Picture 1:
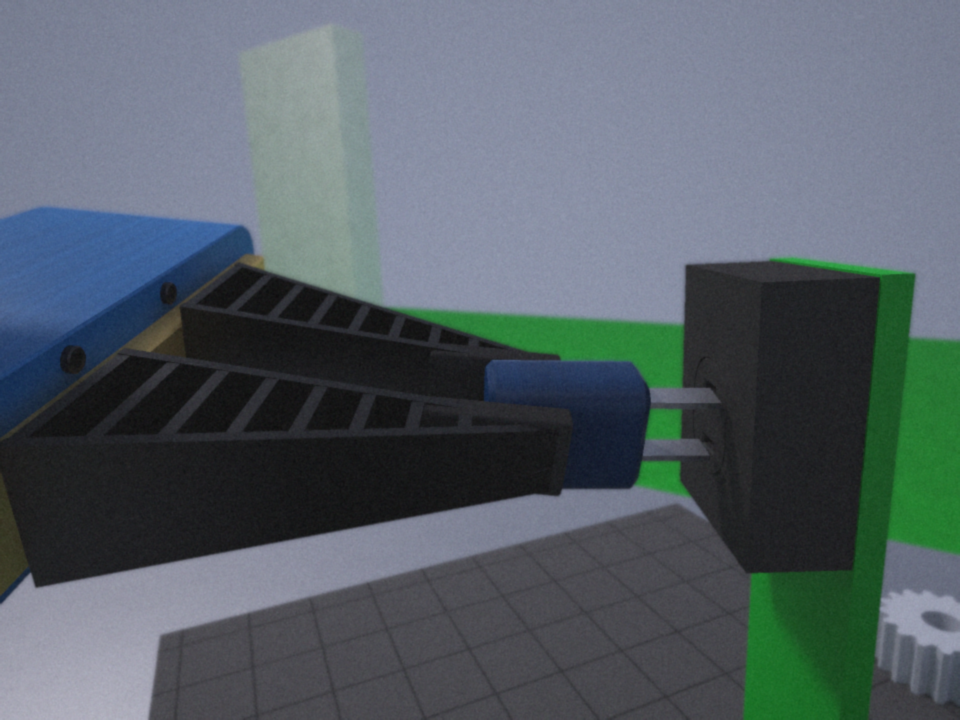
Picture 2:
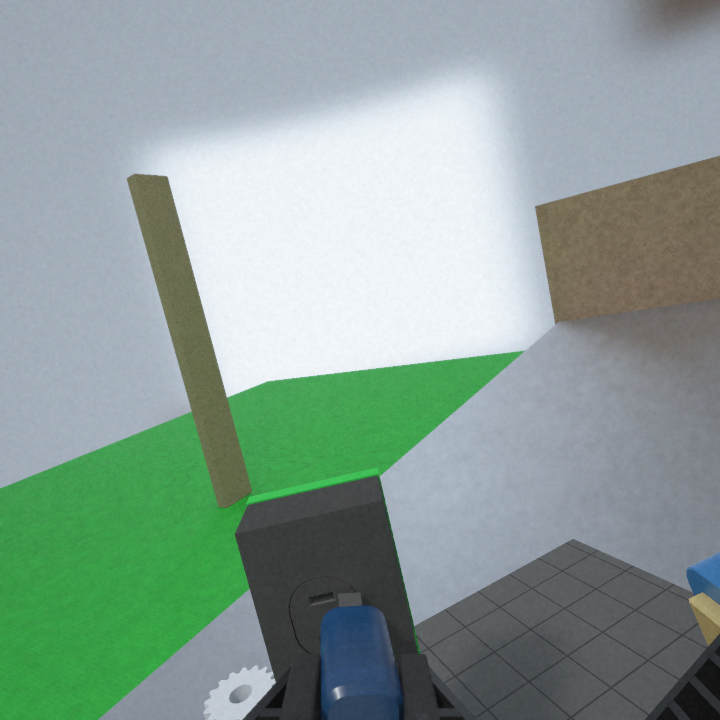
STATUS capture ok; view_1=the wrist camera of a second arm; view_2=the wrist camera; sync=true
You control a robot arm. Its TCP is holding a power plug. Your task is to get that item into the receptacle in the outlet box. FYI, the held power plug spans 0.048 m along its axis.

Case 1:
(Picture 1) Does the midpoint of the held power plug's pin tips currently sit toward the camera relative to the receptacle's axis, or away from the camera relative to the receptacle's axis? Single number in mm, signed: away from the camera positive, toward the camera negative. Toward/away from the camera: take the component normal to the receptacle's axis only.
-6.6
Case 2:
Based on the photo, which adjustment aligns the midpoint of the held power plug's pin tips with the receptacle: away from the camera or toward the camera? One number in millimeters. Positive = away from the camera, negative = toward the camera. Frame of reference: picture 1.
6.6
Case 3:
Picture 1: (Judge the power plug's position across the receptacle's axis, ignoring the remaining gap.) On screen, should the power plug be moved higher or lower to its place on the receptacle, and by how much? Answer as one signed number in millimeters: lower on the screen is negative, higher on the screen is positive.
+1.9 mm
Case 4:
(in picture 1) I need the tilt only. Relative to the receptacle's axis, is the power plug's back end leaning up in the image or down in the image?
Up
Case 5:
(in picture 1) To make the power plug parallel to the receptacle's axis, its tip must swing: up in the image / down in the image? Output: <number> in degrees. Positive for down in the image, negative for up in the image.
-2.1
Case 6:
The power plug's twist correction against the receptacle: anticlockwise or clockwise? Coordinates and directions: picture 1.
The twist correction is anticlockwise.
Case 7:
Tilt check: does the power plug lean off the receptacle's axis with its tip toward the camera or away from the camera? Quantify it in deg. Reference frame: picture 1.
Away, 4.7 degrees
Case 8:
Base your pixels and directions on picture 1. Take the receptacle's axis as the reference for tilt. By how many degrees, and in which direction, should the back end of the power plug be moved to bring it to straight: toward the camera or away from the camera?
4.7°, away from the camera
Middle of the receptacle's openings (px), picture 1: (708, 415)
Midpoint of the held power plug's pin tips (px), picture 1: (710, 424)
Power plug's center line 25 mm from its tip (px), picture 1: (593, 424)
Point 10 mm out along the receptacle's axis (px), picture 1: (663, 417)
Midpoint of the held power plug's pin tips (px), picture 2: (349, 615)
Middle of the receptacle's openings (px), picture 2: (327, 617)
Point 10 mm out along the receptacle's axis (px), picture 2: (325, 641)
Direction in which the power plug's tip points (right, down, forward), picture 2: [-0.08, -0.06, 0.99]
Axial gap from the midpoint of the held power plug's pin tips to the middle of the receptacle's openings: 1.9 mm
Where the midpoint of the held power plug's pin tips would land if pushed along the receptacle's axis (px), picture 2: (349, 611)
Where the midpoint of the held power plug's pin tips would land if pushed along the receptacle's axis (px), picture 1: (719, 424)
